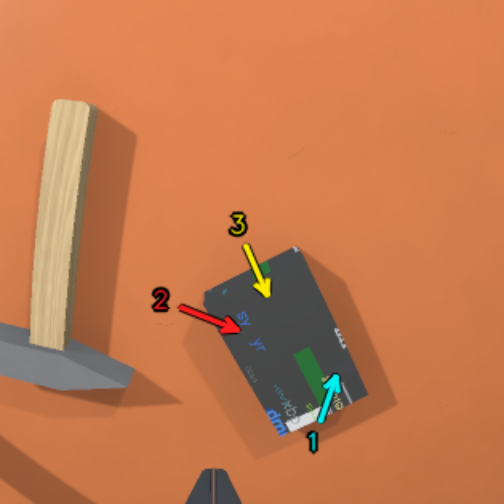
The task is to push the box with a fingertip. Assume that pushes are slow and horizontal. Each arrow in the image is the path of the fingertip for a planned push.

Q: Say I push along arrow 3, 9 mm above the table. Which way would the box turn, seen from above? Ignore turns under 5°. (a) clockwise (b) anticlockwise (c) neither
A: c
